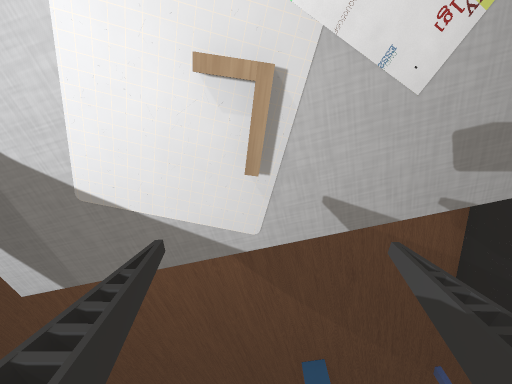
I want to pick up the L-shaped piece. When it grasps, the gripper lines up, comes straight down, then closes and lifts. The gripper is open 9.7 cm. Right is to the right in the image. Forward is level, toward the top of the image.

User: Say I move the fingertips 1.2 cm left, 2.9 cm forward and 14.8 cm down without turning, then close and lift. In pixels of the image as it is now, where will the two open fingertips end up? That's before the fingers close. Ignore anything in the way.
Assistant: (203, 121) and (302, 123)

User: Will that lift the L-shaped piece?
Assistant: Yes.
